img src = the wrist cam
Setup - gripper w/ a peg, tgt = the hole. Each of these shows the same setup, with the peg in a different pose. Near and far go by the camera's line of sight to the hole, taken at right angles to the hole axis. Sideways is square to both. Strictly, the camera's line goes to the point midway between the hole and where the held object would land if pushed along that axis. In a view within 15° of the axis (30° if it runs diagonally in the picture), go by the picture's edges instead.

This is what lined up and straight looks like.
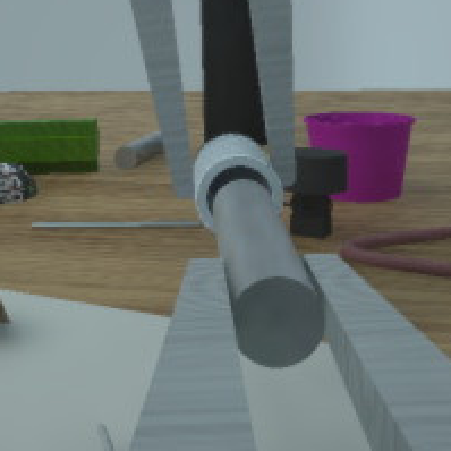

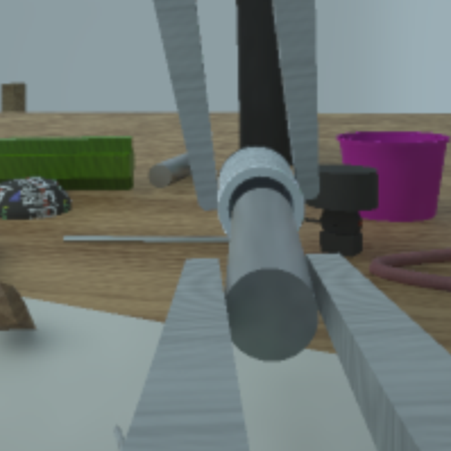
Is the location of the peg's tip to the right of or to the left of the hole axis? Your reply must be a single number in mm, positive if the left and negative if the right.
+0.3

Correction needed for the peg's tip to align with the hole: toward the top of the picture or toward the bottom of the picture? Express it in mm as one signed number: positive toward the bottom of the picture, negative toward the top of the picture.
+0.5

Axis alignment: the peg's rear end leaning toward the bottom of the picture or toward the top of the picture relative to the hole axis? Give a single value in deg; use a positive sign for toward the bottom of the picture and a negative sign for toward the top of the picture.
-1

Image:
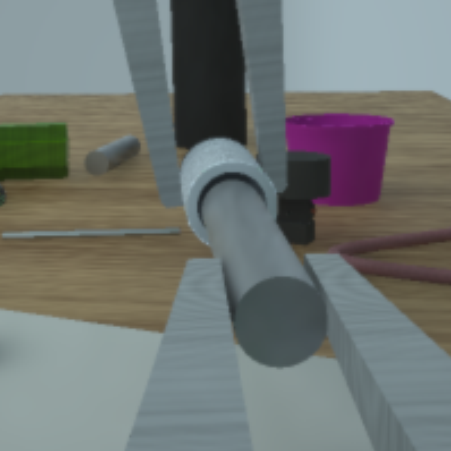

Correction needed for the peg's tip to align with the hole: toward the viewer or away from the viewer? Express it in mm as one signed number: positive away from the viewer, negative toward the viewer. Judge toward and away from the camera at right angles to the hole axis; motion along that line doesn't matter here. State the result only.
-0.9
